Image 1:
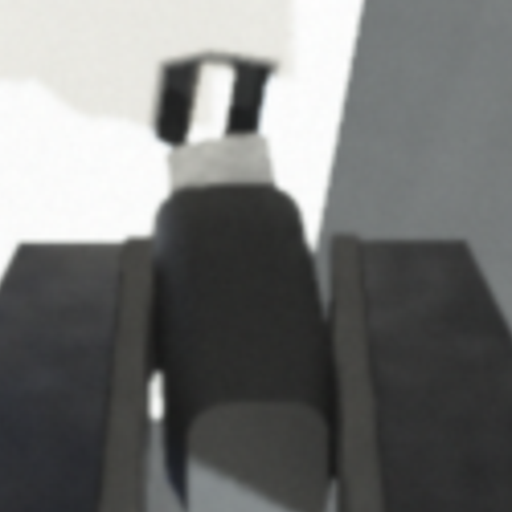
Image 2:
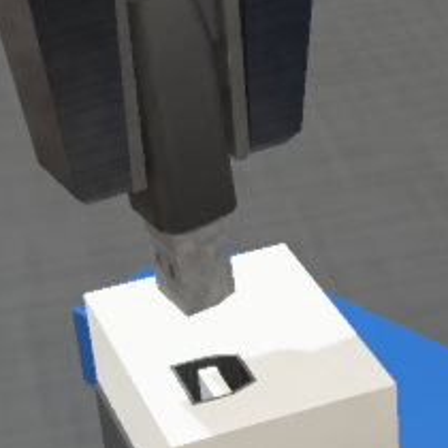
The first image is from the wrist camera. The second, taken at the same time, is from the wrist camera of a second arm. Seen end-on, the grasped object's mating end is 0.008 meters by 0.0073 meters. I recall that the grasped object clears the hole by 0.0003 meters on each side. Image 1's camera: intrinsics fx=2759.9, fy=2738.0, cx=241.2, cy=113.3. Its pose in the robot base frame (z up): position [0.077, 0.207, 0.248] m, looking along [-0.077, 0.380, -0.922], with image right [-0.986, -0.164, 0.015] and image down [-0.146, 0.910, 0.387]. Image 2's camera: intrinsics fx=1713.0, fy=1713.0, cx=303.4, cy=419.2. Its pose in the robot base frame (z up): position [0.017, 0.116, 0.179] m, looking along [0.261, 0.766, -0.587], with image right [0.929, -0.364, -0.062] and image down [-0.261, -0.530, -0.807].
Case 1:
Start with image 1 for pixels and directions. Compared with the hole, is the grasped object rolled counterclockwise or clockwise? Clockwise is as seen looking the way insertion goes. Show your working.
Across its tip, its midline runs from (164, 187) to (268, 184)
Matched to the hole, that would run from (165, 180) to (267, 192)
So it's rolled about 9° counterclockwise
=> counterclockwise
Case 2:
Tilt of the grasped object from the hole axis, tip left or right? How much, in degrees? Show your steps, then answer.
Tip at (216, 186)
30 mm back along its center line: (246, 391)
If it were straight, that would be at (219, 388)
The difference has a component of 26.2 px right
At about 16.54 px/mm, that's 26.2 / 16.54 = 1.6 mm
Its rear end leans asin(1.6 / 30) = 3° that way, so its tip points left
=> 3° left
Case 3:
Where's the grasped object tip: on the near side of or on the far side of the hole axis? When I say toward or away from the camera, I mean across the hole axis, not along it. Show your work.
Image 1: tip at (216, 186), hole at (211, 110)
Image 2: tip at (199, 293), hole at (214, 376)
Let g be the gap along the axis, d the offset away from image 1's camera, and s the offset to the right in image 1
s ≈ 0.3 mm
In image 1 it looks 5.4 mm out along the axis: 0.39 g + 0.92 d = 5.4
In image 2 it looks 10.1 mm out along the axis: 0.83 g + 0.51 d - 0.24 s = 10.1
Solving: g = 11.7 mm, d = 0.9 mm
=> far side
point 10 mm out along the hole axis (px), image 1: (211, 164)
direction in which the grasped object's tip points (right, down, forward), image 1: [-0.07, -0.39, 0.92]
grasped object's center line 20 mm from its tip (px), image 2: (173, 146)
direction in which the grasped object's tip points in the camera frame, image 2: [0.11, 0.79, 0.60]
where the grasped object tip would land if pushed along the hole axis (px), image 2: (208, 373)
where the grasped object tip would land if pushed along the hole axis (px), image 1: (215, 122)
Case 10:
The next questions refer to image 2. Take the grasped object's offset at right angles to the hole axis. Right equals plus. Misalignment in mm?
-0.7 mm
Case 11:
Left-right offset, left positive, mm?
0.7 mm
